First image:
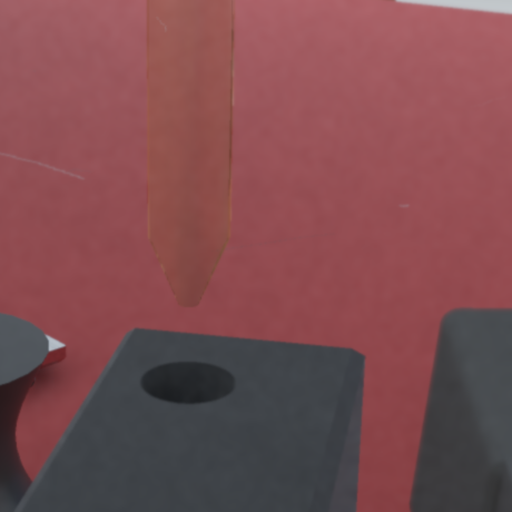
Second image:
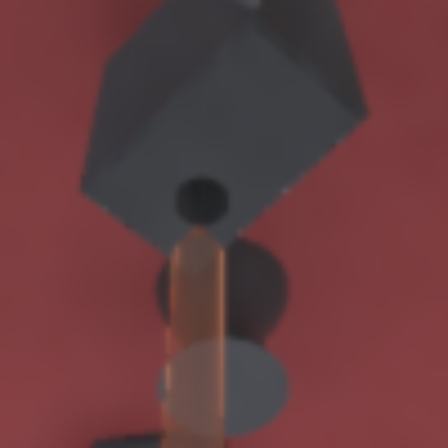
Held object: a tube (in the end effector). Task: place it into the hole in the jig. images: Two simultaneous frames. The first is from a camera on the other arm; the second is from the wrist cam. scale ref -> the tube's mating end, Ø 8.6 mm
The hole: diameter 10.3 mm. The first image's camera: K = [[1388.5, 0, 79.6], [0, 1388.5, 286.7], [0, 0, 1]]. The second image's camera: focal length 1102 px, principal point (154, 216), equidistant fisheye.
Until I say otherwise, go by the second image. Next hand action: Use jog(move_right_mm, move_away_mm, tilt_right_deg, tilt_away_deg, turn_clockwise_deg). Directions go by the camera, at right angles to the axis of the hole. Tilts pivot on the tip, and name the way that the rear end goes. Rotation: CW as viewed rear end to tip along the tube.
jog(0.4, -0.7, 0, 0, 0)
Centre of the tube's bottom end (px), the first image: (188, 303)
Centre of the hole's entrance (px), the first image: (188, 382)
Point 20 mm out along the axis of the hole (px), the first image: (189, 206)
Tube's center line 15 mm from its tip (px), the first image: (189, 167)
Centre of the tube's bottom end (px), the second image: (199, 231)
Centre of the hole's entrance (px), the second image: (201, 202)
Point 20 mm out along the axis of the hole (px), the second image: (200, 264)
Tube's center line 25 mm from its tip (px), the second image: (196, 318)
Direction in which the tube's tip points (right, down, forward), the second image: [0.05, -0.53, 0.85]
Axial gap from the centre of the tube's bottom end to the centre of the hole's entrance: 8.8 mm
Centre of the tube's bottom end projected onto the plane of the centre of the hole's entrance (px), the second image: (199, 205)
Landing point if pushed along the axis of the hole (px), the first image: (188, 378)
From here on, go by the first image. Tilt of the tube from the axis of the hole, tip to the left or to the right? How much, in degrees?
0°
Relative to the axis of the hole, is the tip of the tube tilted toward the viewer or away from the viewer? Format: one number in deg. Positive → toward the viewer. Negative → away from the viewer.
0
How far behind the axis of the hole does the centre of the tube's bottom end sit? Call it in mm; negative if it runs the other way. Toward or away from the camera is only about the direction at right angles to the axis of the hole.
0.8
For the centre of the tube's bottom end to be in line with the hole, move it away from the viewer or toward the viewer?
Toward
